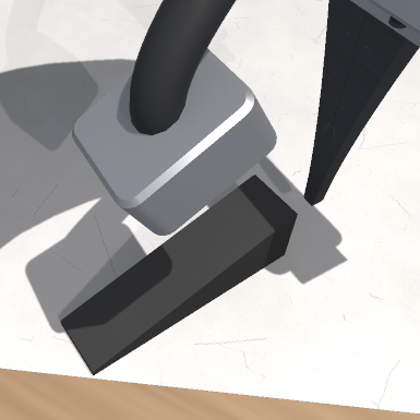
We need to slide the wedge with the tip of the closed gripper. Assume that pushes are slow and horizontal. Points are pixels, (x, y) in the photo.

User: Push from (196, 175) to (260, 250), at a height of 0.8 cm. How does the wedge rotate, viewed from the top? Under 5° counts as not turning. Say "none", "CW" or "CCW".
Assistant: CW
